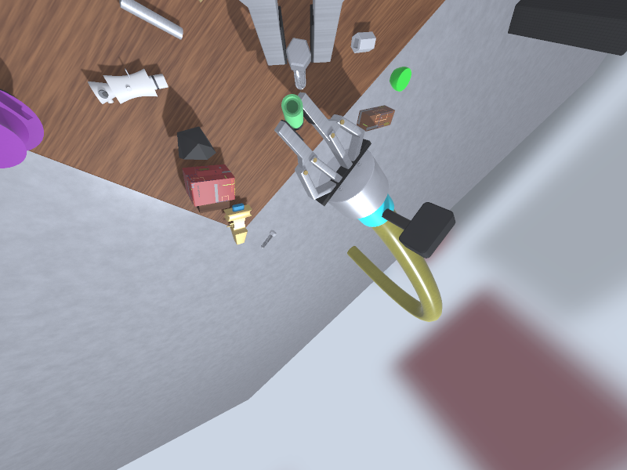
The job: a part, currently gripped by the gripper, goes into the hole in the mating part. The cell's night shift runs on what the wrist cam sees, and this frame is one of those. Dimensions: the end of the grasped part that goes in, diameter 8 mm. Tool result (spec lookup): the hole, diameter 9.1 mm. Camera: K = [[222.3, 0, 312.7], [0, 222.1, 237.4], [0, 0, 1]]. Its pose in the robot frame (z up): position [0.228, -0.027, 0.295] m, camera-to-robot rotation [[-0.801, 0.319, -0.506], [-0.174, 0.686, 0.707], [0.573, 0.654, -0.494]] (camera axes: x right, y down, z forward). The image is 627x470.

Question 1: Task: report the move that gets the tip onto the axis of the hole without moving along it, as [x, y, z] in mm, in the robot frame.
[8.6, 11.9, 4.1]
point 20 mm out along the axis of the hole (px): (289, 92)
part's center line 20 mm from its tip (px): (299, 71)
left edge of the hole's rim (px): (286, 106)
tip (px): (300, 83)
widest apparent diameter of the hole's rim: 13 px
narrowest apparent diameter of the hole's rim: 12 px
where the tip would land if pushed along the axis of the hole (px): (300, 85)
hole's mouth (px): (292, 105)
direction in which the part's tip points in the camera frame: [-0.03, -0.28, 0.96]
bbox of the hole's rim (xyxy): [286, 99, 298, 112]
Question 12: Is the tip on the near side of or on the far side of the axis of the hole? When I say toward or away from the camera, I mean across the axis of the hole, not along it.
far side
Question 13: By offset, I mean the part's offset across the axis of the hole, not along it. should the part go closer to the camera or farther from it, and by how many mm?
closer to the camera, 13 mm
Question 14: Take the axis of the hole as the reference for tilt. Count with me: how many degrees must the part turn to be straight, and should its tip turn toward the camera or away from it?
7 degrees, toward the camera.
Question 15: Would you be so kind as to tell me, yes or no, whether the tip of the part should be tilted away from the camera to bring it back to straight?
No
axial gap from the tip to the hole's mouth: 3 mm
